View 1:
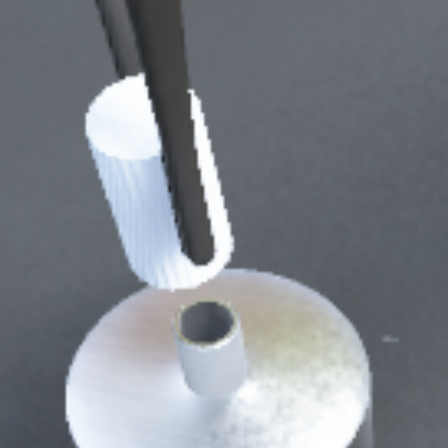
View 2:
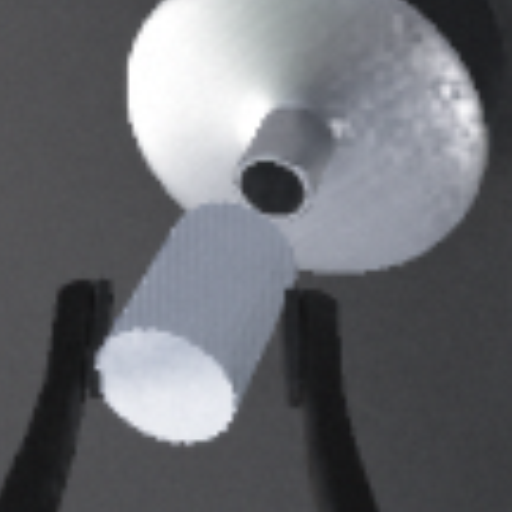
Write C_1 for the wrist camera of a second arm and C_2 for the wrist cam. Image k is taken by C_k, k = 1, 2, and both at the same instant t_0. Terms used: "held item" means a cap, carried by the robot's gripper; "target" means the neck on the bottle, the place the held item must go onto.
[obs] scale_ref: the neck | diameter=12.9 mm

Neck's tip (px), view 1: (205, 322)
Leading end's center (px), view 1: (180, 248)
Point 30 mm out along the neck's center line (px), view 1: (182, 198)
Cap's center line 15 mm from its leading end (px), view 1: (161, 183)
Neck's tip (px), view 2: (272, 189)
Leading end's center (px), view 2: (233, 256)
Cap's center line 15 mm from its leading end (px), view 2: (199, 321)
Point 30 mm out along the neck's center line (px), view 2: (211, 315)
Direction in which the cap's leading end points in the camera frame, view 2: [0.41, -0.63, 0.66]
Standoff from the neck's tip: 19.6 mm
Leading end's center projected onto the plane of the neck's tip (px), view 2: (271, 178)
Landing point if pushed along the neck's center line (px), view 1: (196, 326)

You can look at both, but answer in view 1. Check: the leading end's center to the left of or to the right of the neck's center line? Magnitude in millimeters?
2.0 mm left

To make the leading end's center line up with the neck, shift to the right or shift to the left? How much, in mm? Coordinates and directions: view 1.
2.0 mm right

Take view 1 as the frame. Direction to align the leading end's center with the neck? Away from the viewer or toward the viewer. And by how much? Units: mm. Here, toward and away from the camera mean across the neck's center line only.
0.5 mm away

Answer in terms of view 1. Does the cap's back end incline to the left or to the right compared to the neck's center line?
Left

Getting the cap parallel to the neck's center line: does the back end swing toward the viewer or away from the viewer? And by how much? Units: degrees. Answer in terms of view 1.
1° away
